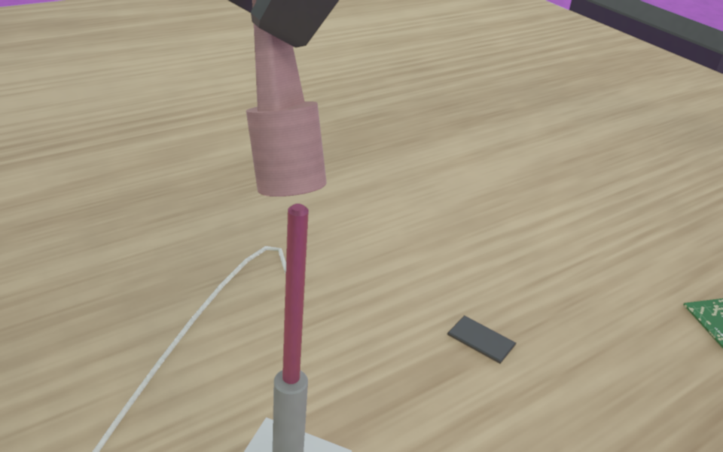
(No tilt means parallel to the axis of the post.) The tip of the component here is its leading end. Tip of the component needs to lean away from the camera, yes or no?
Yes

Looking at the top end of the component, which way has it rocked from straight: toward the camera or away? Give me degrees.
Away from the camera, 19°

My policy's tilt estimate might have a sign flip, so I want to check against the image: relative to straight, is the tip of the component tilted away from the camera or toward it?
The tip is tilted toward the camera.

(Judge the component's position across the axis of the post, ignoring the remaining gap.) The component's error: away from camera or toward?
Toward the camera.

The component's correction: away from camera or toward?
Away from the camera.

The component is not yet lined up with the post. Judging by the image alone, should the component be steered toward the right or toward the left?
Toward the right

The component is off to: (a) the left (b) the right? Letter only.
a

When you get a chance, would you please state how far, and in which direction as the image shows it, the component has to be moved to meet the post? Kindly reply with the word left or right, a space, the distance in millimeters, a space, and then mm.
right 1.7 mm

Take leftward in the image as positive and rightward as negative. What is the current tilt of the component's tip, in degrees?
-9°

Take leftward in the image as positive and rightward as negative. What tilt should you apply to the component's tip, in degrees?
9°

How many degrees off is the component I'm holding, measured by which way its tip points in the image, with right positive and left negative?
9°
